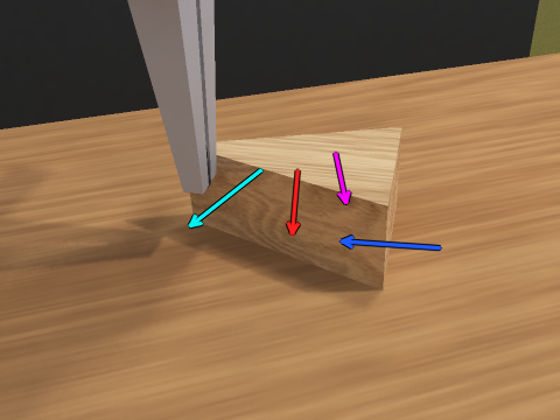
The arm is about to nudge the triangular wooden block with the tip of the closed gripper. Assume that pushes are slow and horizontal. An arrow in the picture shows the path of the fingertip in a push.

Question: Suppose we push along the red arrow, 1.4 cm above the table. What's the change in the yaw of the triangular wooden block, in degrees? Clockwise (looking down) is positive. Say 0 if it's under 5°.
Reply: -49
